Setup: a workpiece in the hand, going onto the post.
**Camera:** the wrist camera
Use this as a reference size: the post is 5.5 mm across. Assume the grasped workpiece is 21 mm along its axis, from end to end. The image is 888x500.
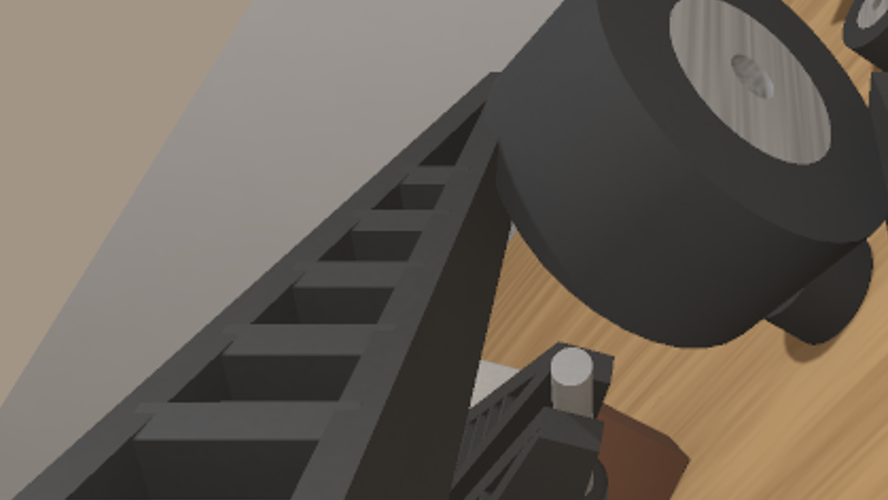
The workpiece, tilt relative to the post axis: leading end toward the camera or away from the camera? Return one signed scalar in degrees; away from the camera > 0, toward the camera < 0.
-4
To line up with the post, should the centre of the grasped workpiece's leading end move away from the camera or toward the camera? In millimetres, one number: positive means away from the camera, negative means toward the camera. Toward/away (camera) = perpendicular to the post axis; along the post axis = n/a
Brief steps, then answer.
Leading end at (633, 188), post at (571, 366)
Gap along the axis ≈ 35.1 mm
Pushed straight on, it lands at (627, 350)
Its miss has a component of 13.8 px away from the camera
Scale that way ≈ 6.84 px/mm
Offset = 13.8 / 6.84 = 2.0 mm
So: -2.0
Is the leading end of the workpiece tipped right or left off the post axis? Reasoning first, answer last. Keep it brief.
Leading end at (633, 188)
20 mm back along its center line: (747, 81)
If it were straight, that would be at (637, 63)
The difference has a component of 112.9 px right
At about 9.78 px/mm, that's 112.9 / 9.78 = 11.5 mm
Its rear end leans asin(11.5 / 20) = 35° that way, so its leading end points left
So: left
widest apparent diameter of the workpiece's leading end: 356 px
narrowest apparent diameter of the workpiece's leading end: 214 px
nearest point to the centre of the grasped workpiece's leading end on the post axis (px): (565, 204)
